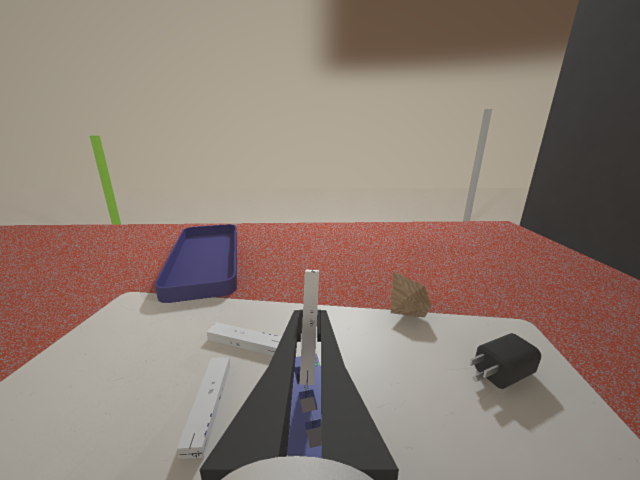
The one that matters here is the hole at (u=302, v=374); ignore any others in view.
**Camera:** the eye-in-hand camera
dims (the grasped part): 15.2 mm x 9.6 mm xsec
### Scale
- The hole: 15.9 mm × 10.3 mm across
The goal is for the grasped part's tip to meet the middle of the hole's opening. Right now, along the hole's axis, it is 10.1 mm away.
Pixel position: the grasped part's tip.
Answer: [307, 380]
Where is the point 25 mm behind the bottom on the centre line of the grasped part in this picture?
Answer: [308, 343]
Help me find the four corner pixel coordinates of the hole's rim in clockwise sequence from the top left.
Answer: [293, 367], [306, 365], [311, 381], [297, 384]
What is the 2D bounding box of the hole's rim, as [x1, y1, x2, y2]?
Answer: [293, 365, 311, 384]
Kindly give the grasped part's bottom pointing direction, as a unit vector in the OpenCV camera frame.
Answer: [-0.04, 1.00, -0.06]
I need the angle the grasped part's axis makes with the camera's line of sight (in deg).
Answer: 66°
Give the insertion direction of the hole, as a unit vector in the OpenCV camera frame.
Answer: [-0.01, 0.94, 0.35]
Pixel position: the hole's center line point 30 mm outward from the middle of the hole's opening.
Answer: [301, 341]
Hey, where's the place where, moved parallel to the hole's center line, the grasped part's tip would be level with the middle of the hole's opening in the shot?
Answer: [307, 391]
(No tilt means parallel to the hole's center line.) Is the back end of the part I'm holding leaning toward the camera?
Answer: No.
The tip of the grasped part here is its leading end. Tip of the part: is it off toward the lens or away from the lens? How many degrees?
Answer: Toward the lens, 23°
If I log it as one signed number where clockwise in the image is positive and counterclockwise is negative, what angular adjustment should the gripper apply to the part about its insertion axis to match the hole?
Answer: -14°
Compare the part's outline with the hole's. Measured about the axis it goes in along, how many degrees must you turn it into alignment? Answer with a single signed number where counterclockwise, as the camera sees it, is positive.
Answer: +14 degrees
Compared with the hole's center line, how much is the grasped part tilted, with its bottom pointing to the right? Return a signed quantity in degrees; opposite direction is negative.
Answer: -3
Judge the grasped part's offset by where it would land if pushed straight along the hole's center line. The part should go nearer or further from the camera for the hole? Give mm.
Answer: Further, 14.7 mm.
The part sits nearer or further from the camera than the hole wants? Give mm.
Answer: Nearer, 14.7 mm.
